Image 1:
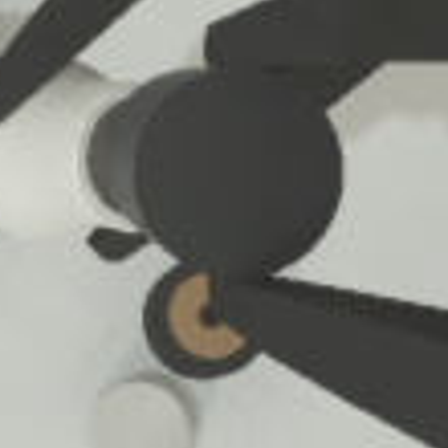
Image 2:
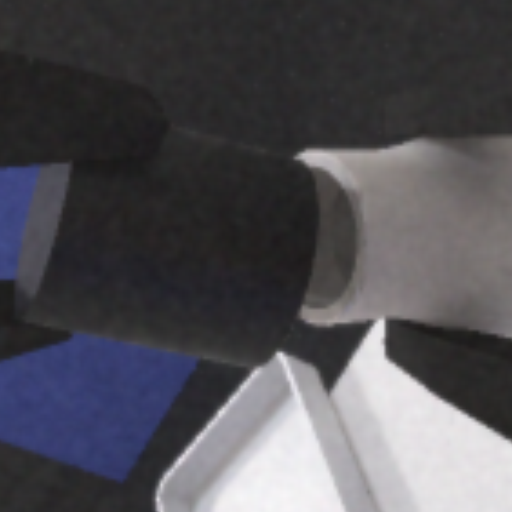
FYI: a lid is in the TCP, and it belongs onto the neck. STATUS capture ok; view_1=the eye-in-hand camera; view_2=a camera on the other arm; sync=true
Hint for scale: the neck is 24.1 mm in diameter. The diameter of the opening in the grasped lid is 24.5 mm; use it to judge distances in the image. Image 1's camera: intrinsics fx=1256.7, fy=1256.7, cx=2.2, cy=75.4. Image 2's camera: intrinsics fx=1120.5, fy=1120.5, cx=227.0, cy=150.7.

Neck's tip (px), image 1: [140, 157]
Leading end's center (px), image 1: [192, 158]
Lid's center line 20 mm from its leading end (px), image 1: [220, 167]
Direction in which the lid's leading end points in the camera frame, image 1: [-0.05, 0.00, 1.00]
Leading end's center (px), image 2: [274, 262]
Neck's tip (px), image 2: [311, 237]
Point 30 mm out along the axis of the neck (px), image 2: [117, 248]
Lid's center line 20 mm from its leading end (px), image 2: [129, 228]
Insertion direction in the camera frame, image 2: [0.84, 0.00, 0.54]
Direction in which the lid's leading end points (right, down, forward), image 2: [0.93, 0.24, 0.28]
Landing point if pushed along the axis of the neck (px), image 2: [326, 259]
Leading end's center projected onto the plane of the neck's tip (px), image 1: [163, 155]

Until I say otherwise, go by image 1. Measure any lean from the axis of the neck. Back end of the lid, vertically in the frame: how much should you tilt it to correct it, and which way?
3°, up

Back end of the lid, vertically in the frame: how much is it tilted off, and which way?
3°, down

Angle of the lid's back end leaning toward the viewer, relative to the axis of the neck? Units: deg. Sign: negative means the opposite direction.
21

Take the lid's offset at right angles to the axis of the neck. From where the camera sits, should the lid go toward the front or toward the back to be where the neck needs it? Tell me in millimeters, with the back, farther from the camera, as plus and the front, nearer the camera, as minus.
-4.2 mm

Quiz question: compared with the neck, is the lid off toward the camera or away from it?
Away from it
